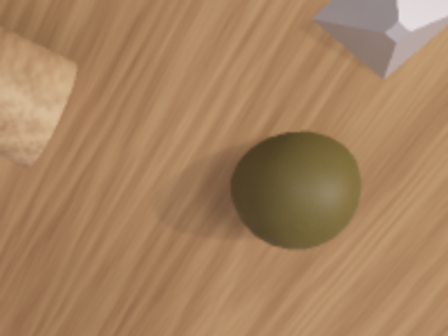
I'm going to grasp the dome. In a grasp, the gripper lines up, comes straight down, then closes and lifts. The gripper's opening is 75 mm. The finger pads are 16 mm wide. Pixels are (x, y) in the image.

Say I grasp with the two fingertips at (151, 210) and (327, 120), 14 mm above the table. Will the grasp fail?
Yes.
